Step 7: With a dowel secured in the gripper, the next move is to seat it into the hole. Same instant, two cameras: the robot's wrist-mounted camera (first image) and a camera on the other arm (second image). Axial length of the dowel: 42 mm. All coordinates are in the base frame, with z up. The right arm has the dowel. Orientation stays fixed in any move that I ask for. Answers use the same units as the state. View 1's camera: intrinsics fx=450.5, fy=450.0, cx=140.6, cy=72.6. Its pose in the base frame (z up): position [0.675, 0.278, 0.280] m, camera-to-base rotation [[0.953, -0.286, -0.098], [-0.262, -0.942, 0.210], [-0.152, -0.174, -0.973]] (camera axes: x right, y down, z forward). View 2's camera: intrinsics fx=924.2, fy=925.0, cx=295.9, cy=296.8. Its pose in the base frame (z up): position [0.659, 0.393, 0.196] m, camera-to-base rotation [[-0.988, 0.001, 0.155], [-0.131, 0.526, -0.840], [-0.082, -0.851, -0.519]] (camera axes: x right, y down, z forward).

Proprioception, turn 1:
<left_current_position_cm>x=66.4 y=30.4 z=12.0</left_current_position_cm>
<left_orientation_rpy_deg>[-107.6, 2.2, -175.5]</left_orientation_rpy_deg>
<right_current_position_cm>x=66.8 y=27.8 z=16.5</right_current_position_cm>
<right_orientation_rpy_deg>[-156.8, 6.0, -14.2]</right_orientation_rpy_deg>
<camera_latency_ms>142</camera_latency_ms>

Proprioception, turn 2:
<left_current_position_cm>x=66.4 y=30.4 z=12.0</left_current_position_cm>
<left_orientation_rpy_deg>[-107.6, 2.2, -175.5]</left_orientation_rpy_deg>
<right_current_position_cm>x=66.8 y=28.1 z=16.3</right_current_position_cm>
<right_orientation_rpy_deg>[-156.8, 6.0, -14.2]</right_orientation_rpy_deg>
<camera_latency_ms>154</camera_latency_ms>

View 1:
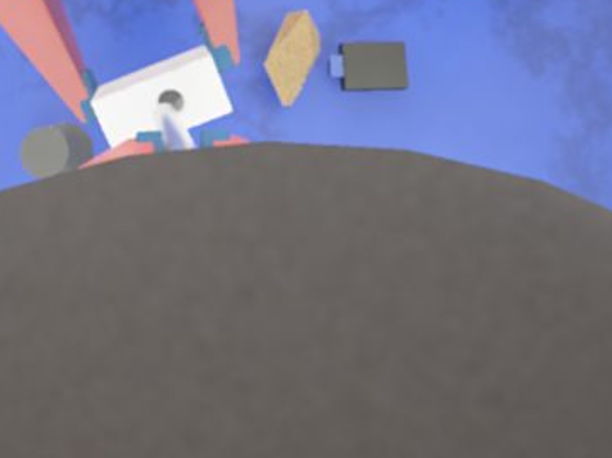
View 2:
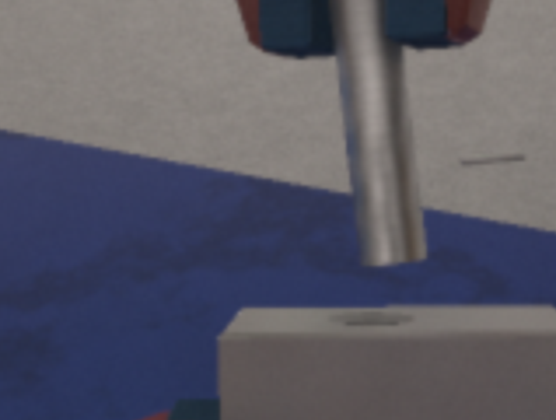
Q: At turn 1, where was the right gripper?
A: x=66.8 y=27.8 z=16.5
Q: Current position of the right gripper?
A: x=66.8 y=28.1 z=16.3
